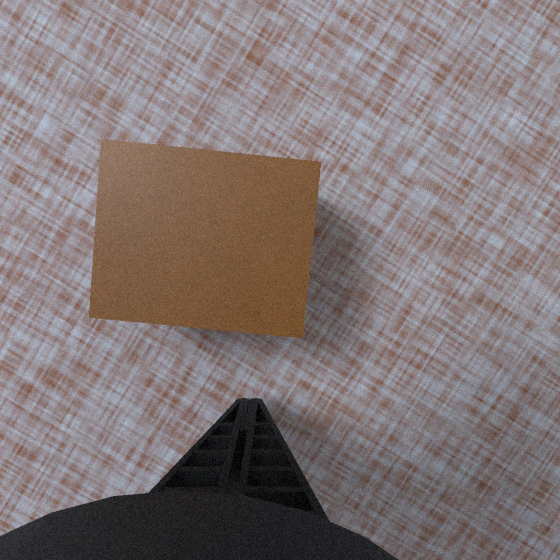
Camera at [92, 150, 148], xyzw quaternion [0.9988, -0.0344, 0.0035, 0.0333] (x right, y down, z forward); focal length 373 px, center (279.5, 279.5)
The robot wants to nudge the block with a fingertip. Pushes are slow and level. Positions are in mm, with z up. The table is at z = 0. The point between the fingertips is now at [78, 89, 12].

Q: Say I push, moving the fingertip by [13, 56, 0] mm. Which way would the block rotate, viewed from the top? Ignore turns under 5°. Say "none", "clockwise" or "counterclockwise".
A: counterclockwise

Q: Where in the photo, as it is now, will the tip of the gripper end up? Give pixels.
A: [273, 269]

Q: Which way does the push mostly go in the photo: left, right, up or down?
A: up

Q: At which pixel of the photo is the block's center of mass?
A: [216, 243]

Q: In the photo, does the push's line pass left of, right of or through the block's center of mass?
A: Right of it
